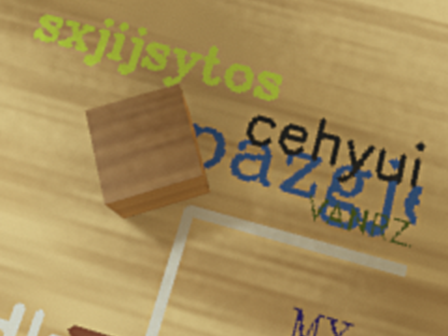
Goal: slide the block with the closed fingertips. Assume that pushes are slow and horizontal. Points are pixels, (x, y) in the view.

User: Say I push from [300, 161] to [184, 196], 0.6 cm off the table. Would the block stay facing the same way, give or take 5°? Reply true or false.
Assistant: false
